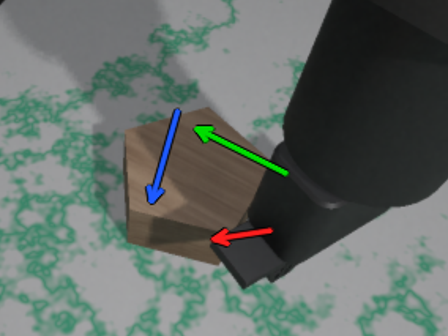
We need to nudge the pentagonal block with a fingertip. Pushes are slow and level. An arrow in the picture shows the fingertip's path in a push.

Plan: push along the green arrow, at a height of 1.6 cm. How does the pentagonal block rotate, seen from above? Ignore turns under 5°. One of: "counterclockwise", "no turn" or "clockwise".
counterclockwise
